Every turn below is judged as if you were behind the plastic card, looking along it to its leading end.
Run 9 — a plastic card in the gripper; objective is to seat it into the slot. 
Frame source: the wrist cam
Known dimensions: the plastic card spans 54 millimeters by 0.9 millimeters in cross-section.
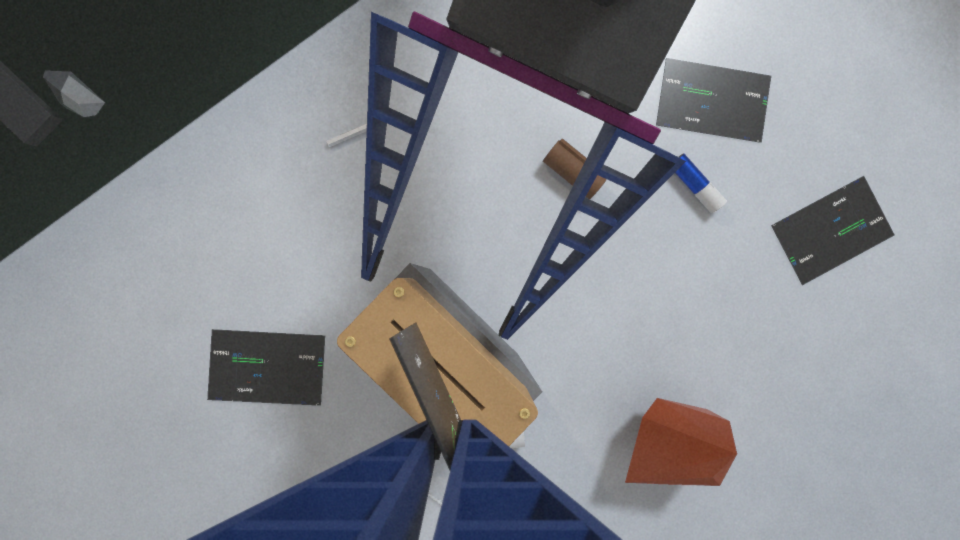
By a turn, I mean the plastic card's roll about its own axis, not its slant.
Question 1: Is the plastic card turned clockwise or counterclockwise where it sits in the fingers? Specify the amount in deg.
counterclockwise, 25°
